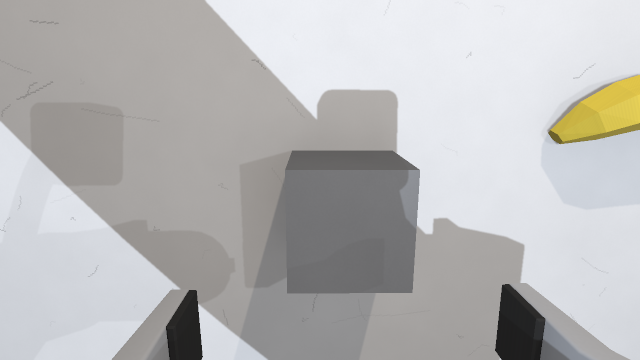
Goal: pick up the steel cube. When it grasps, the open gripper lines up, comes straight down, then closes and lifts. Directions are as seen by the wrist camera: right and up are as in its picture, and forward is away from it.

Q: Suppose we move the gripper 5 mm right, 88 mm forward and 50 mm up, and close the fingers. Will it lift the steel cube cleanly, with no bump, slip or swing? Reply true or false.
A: false

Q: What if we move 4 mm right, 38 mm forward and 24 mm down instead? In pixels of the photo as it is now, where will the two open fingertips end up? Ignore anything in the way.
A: (242, 348) and (463, 343)

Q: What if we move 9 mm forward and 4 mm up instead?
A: (209, 298) and (484, 293)
